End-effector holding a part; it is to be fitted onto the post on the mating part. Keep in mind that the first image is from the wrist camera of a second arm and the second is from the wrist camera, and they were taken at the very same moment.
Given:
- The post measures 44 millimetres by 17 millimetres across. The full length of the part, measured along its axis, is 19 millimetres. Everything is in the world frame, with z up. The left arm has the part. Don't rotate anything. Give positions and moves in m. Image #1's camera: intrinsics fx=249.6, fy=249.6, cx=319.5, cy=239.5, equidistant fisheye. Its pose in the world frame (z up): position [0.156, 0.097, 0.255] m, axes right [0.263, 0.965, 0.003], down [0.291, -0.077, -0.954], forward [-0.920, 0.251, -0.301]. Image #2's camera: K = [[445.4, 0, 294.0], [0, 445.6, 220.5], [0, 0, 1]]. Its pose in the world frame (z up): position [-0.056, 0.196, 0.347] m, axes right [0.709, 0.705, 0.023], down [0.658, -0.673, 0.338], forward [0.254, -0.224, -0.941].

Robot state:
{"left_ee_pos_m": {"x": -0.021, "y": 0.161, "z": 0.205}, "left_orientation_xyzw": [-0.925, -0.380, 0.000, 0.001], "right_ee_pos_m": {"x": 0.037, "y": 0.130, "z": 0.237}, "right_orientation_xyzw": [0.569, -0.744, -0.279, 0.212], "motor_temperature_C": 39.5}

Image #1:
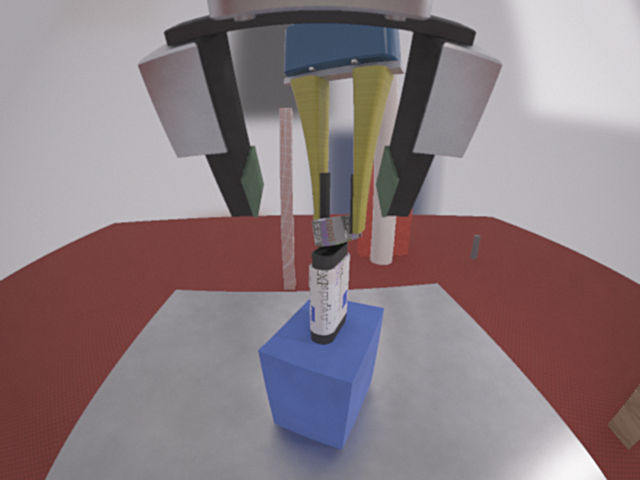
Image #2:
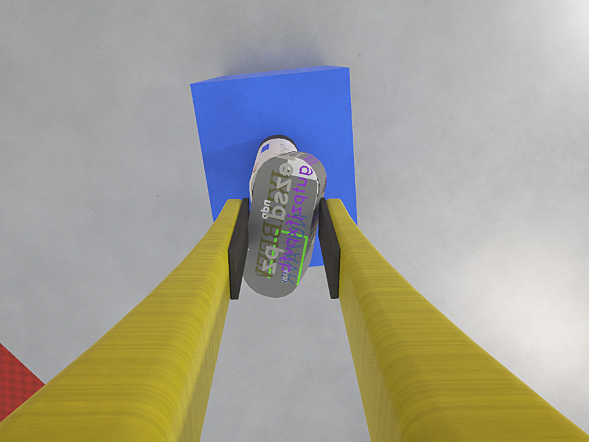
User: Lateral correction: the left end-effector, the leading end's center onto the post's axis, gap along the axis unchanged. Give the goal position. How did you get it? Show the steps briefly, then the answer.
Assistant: Now at {"x": -0.021, "y": 0.161, "z": 0.205}
Move by {"x": 0.002, "y": -0.008, "z": 0.000}
x: -0.021 + 0.002 = -0.019
y: 0.161 - 0.008 = 0.153
z: 0.205 + 0.000 = 0.205
Answer: {"x": -0.019, "y": 0.153, "z": 0.205}
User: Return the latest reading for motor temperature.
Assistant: 39.5 C
